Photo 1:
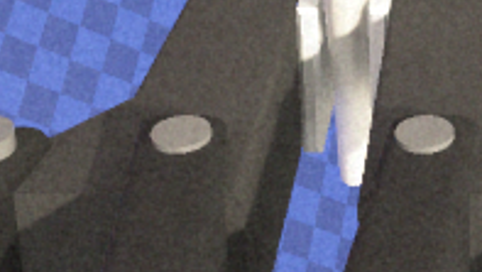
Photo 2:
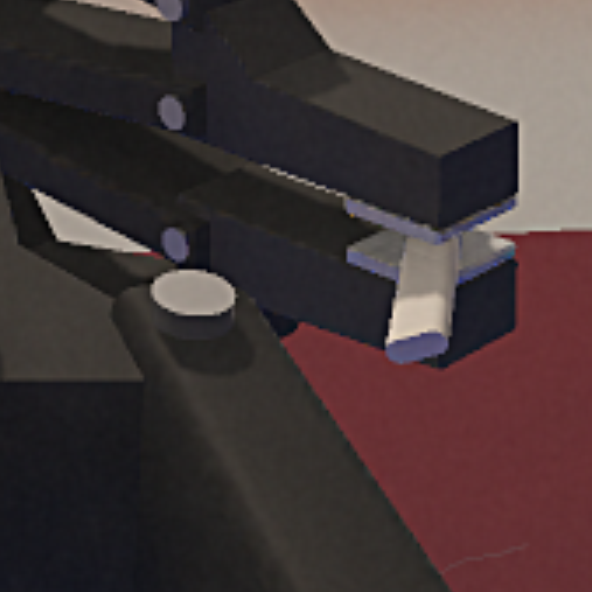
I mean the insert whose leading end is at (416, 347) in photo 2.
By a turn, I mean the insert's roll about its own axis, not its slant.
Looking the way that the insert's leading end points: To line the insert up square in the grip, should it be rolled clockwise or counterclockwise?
Counterclockwise
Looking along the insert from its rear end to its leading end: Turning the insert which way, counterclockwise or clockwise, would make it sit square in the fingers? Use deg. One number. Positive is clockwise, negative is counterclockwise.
-22
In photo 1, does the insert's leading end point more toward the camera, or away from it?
Away
